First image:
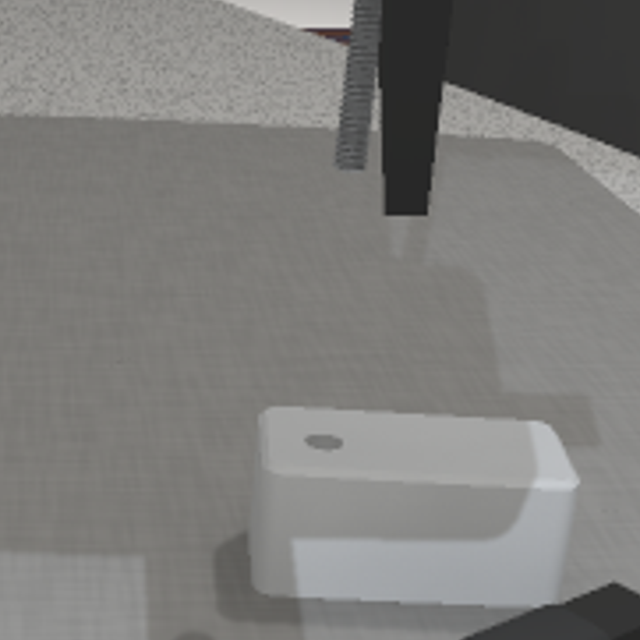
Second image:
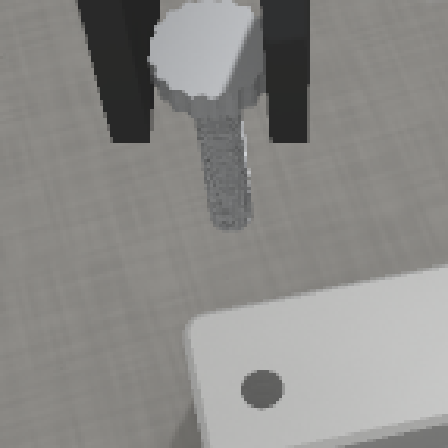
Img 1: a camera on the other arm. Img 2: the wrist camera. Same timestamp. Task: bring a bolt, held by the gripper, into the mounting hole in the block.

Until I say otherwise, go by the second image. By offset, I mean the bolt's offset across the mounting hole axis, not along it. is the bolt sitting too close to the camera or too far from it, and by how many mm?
too far from the camera, 2.8 mm
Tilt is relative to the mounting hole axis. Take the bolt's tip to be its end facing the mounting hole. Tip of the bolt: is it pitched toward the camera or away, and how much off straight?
Away, 2°
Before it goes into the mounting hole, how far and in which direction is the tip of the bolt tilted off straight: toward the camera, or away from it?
2° away from the camera
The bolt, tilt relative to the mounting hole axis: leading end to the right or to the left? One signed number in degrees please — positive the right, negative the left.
-1
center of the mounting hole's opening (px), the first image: (323, 442)
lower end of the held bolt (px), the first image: (349, 168)
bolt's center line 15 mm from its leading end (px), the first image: (359, 85)
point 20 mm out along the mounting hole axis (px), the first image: (334, 339)
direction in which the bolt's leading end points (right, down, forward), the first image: [-0.11, 0.92, 0.38]
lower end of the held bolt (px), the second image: (231, 215)
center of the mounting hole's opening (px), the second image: (262, 389)
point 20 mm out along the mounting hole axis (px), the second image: (252, 334)
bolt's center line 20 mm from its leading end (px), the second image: (221, 134)
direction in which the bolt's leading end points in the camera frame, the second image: [0.00, 0.48, 0.88]
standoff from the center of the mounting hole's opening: 50.6 mm
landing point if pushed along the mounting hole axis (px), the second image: (259, 374)
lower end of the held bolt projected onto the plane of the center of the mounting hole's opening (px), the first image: (323, 435)
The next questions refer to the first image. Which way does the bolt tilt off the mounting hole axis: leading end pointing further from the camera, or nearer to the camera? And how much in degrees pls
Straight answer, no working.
2 degrees further
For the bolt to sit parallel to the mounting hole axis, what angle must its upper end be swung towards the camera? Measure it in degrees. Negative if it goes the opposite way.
-2
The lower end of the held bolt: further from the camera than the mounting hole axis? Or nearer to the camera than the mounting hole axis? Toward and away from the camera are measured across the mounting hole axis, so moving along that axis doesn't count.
further
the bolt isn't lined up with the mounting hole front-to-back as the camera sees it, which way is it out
back, away from the camera
